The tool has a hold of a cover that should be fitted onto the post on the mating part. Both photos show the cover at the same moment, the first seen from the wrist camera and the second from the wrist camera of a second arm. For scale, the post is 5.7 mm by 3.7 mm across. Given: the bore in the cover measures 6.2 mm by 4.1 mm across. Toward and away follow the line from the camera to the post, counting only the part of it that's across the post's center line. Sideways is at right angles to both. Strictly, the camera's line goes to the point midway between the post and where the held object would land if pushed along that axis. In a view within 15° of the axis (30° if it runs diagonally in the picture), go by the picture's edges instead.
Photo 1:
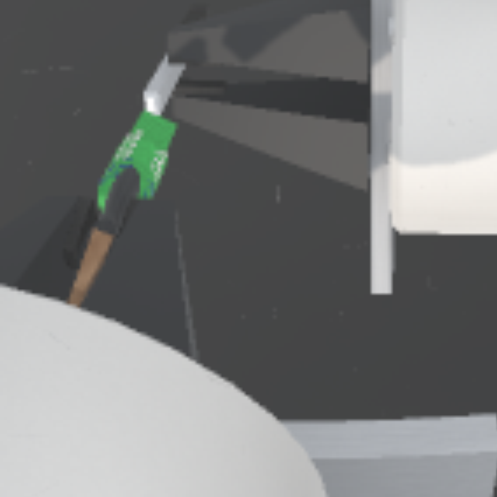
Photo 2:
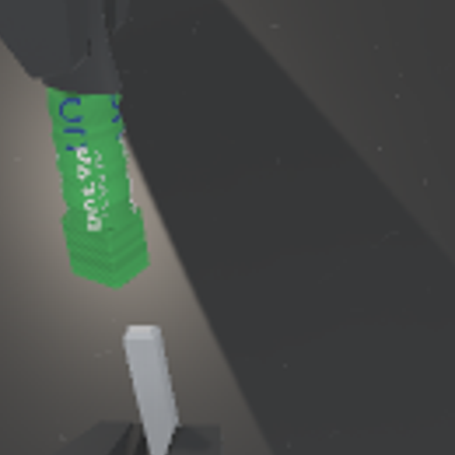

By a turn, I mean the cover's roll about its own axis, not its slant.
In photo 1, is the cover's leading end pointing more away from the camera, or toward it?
Away
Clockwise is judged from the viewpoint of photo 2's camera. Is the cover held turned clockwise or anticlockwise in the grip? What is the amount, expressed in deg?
Clockwise, 25.4°
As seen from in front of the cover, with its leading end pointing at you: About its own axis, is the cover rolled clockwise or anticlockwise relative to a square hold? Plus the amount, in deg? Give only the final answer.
Anticlockwise, 25.4°
